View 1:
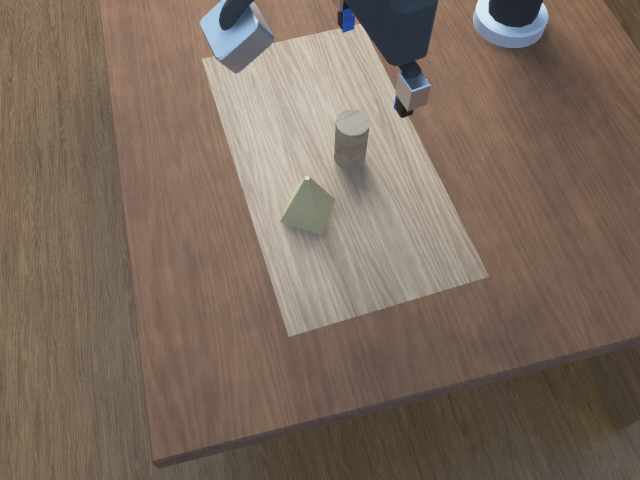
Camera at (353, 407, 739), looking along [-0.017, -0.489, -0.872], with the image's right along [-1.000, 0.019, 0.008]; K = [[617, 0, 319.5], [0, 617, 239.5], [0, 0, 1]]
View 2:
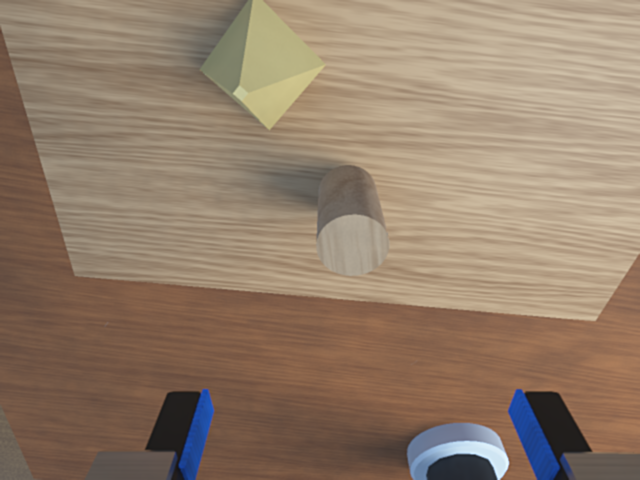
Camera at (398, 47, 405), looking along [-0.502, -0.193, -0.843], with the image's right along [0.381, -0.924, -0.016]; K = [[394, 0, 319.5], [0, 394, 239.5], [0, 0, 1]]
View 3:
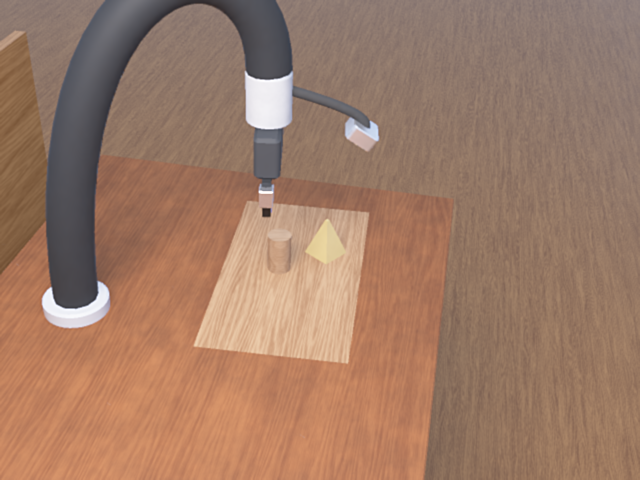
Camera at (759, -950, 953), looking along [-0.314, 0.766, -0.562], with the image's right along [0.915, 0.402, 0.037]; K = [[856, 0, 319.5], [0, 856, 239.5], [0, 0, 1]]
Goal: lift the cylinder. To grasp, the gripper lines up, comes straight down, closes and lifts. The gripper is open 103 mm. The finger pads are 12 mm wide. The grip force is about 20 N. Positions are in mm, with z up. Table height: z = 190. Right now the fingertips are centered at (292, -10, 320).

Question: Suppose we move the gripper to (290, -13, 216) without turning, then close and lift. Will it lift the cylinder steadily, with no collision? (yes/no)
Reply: no
